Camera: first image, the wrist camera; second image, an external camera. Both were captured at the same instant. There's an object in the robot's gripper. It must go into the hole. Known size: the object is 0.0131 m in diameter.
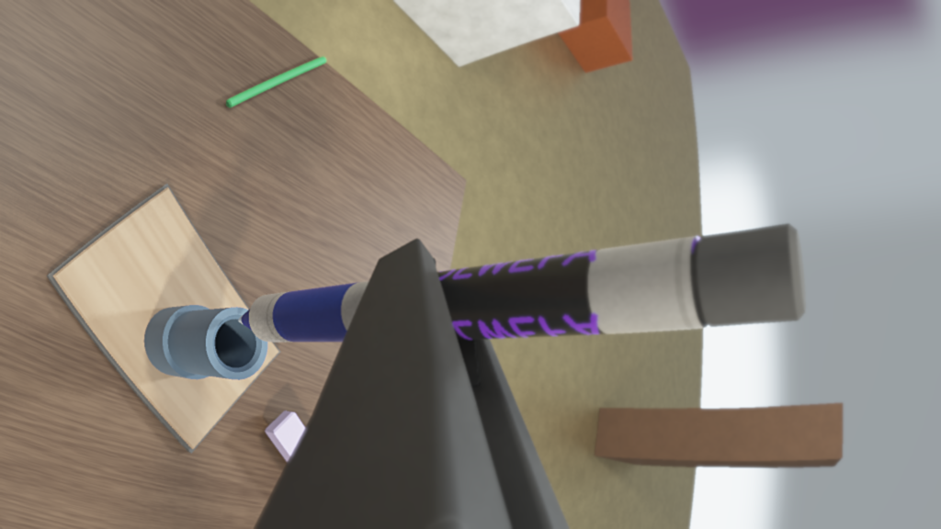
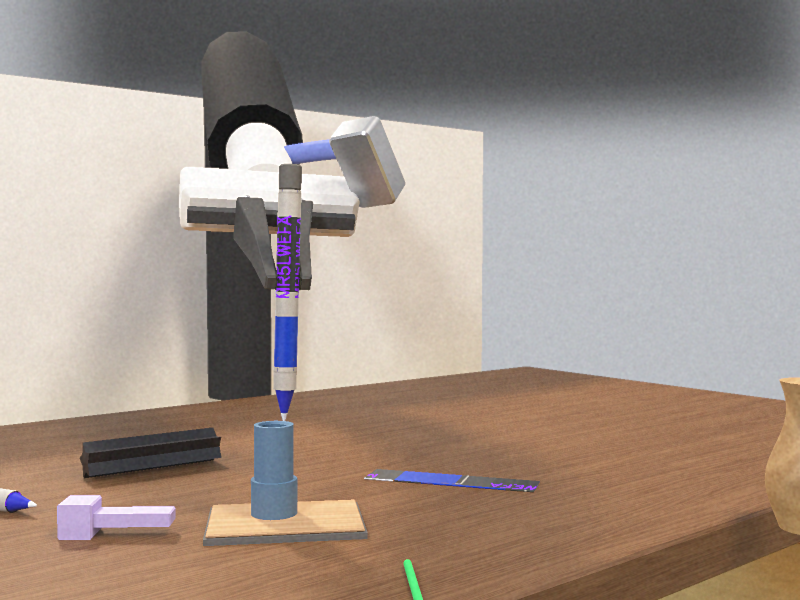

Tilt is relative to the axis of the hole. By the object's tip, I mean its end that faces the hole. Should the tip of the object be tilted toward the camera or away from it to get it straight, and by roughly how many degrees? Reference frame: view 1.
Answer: Toward the camera, 2°

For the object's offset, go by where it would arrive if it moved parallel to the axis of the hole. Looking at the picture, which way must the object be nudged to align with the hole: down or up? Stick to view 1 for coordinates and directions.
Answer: Down

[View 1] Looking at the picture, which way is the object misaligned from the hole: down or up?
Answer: Up

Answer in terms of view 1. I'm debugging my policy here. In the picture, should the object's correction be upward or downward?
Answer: Downward
